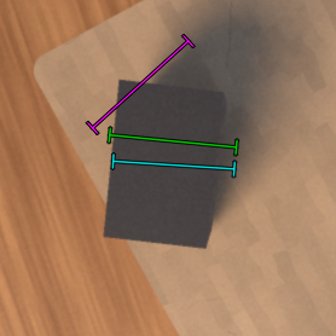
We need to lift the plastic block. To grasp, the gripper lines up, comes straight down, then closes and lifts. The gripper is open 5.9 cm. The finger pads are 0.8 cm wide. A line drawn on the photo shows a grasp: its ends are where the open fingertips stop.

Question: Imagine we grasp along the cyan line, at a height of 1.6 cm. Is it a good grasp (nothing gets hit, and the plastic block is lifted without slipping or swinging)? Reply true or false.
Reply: true
